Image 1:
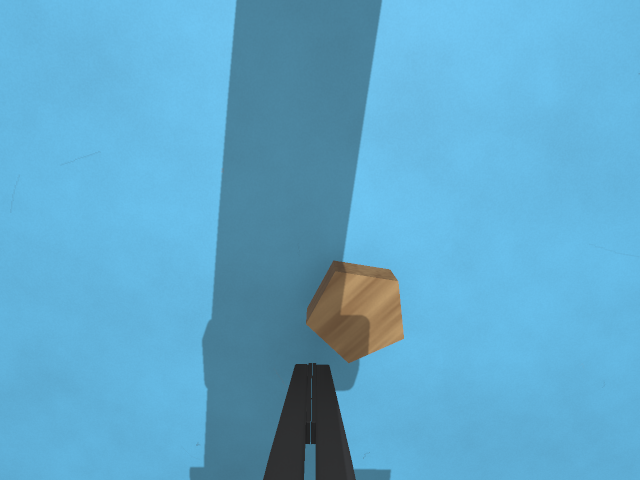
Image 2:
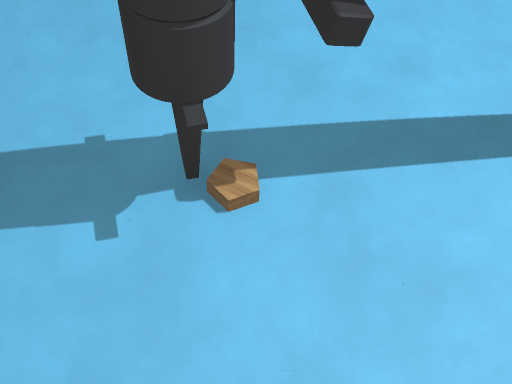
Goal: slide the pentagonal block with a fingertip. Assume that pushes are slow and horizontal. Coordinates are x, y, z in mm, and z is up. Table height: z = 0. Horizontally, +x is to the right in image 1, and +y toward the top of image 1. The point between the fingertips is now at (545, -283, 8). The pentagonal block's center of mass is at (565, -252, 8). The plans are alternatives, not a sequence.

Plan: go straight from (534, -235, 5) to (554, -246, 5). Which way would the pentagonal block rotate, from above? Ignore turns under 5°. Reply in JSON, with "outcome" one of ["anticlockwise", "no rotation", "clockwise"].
{"outcome": "no rotation"}

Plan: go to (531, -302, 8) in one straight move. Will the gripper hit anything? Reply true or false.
false

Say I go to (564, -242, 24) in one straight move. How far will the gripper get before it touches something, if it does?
About 10 mm

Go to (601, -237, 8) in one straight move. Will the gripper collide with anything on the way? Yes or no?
Yes

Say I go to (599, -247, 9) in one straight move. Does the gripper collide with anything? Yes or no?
Yes
